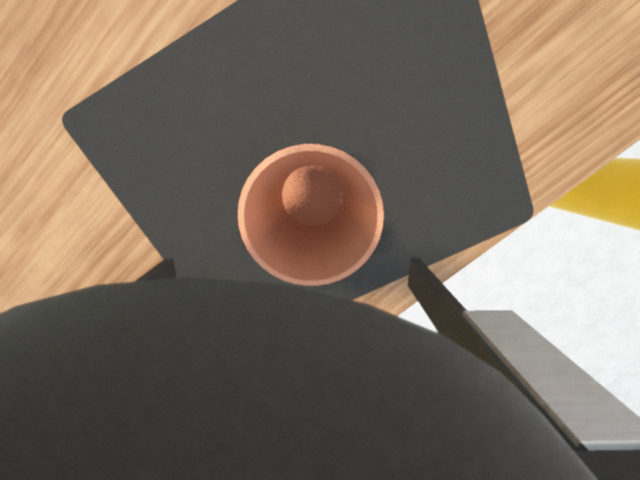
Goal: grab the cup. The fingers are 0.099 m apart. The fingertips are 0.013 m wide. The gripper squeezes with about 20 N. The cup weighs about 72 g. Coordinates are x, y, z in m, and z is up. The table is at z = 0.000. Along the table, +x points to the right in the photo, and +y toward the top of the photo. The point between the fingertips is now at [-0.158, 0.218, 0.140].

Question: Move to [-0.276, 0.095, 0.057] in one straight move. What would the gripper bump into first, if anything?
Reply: Nothing
